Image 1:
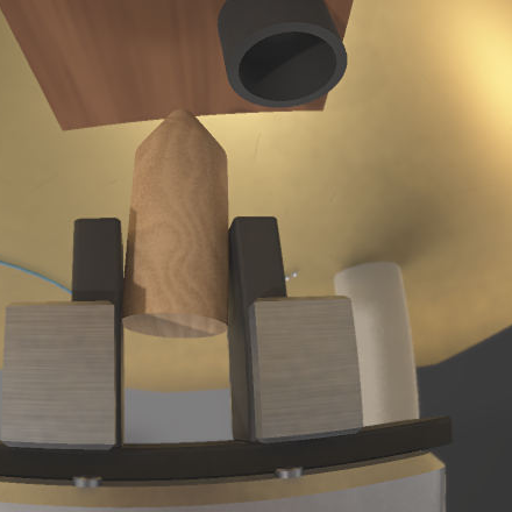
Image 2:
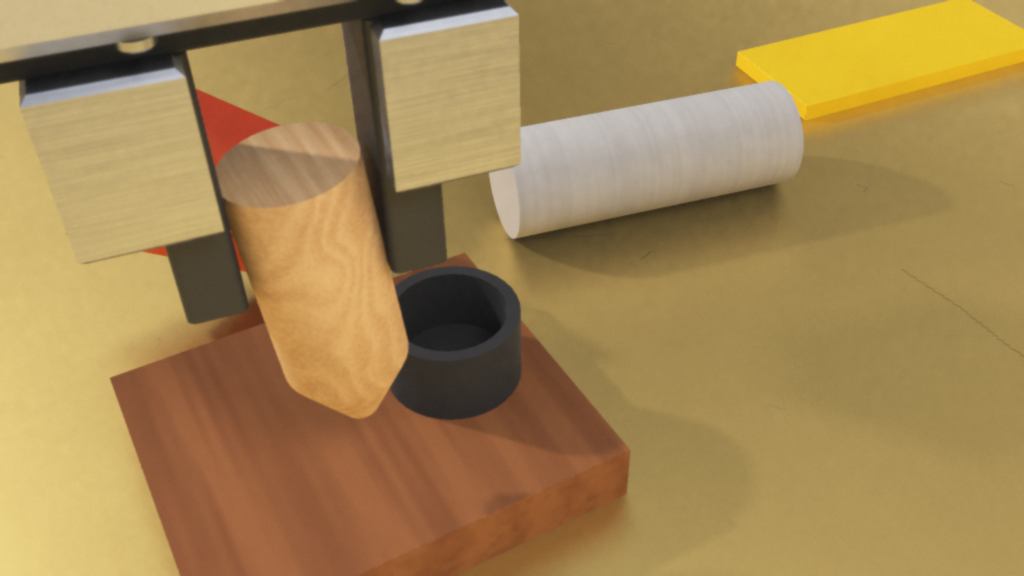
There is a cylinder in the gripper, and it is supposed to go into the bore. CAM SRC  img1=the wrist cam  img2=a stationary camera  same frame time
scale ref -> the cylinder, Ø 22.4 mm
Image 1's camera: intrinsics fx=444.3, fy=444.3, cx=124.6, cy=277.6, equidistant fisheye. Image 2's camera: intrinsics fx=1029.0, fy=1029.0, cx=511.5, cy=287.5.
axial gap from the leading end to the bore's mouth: 0.5 mm
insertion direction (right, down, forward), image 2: [0.02, 0.76, 0.65]
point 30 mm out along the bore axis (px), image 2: (440,191)
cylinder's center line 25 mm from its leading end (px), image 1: (179,201)
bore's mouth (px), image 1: (288,69)
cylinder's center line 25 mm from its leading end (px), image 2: (331,306)
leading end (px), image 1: (182,117)
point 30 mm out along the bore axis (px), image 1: (316,178)

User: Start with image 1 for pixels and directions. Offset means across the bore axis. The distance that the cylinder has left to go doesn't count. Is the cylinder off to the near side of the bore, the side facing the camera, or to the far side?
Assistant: far

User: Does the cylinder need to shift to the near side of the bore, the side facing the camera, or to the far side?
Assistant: near
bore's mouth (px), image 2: (449,311)

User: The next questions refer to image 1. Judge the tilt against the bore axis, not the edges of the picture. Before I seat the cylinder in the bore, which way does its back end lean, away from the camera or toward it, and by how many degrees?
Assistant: Toward the camera, by 3 degrees.
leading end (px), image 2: (361,405)
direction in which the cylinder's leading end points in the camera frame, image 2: [0.11, 0.75, 0.66]
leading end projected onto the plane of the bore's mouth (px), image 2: (361,406)
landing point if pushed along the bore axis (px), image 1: (181,116)

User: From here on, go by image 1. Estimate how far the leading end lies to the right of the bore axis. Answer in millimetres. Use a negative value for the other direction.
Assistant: -28.0

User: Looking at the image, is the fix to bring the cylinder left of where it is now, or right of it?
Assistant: The fix is to bring it right.
